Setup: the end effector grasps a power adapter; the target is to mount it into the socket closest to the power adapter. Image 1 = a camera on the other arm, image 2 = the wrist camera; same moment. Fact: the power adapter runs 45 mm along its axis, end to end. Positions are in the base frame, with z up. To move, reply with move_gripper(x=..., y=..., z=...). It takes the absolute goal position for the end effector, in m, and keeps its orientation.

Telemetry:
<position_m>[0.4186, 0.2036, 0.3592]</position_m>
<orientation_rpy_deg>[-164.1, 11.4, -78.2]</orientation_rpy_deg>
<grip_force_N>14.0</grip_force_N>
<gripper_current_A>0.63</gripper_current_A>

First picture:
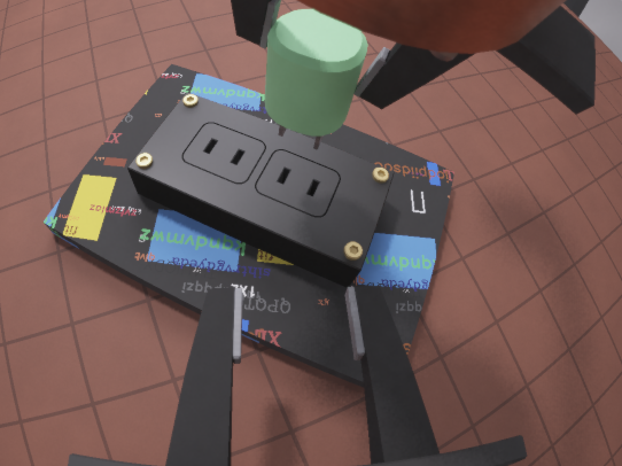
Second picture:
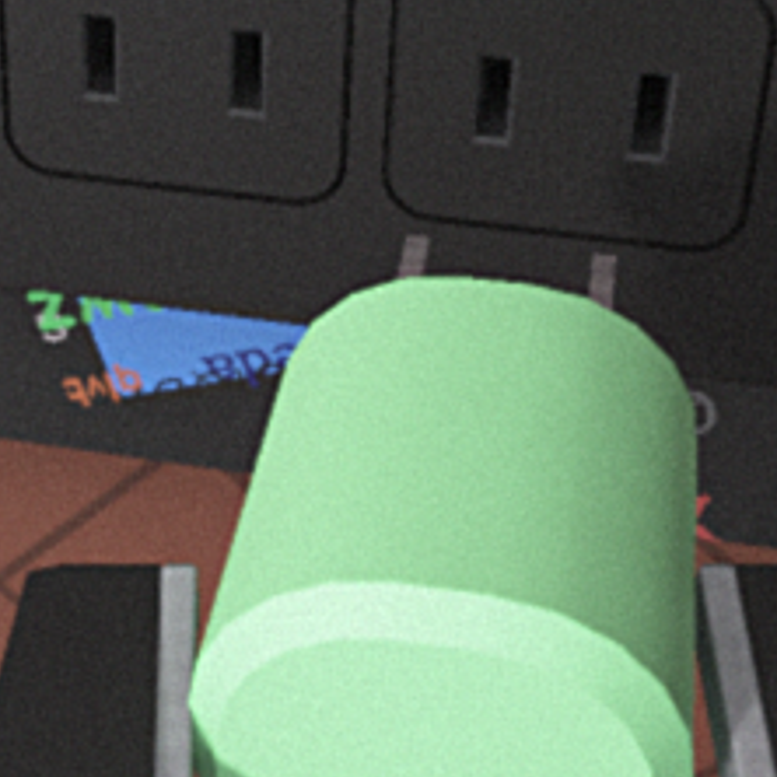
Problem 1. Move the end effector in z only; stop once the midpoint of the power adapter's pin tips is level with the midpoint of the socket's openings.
move_gripper(x=0.4186, y=0.2036, z=0.3322)
